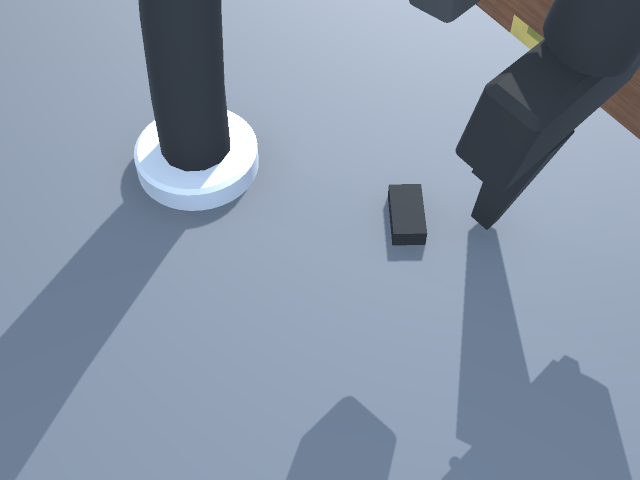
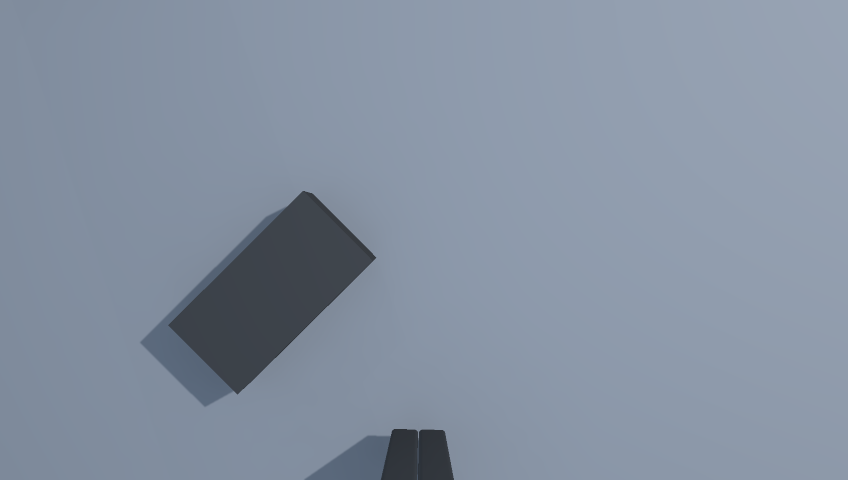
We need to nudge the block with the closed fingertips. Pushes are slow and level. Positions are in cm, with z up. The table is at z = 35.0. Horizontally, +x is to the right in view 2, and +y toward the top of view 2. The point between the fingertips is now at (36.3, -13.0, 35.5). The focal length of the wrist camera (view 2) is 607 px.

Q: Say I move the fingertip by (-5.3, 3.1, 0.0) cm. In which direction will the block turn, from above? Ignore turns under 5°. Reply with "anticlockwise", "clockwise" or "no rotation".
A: clockwise

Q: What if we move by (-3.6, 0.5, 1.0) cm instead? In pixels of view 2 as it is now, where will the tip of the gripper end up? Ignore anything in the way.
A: (260, 449)

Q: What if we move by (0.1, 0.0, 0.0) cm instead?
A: (421, 454)
